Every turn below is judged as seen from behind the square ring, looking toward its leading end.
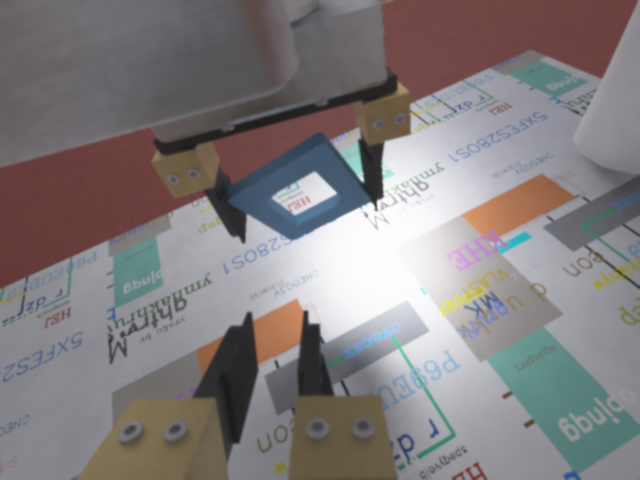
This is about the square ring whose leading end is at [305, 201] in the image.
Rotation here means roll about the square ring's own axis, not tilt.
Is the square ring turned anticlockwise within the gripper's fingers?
No
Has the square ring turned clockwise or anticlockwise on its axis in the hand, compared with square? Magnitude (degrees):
Clockwise, 21°
